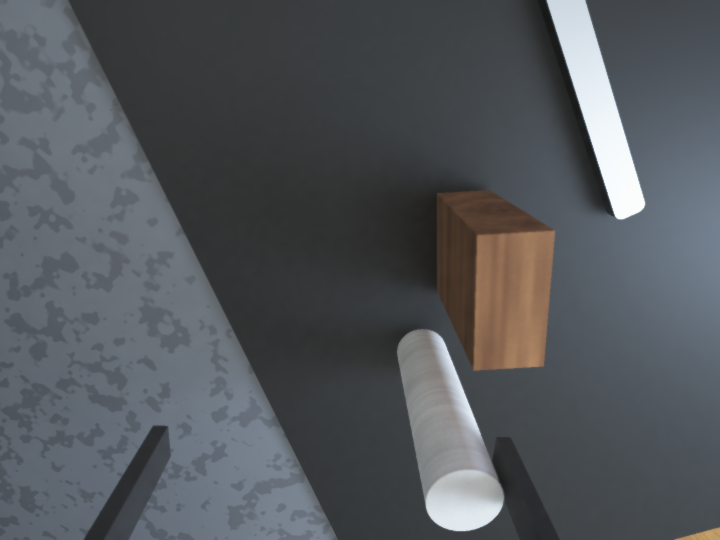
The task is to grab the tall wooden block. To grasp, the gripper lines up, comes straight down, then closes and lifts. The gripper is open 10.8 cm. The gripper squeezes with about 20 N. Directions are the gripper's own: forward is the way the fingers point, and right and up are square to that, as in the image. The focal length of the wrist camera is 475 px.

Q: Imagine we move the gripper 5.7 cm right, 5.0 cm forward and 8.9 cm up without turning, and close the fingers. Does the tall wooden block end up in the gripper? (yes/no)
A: no
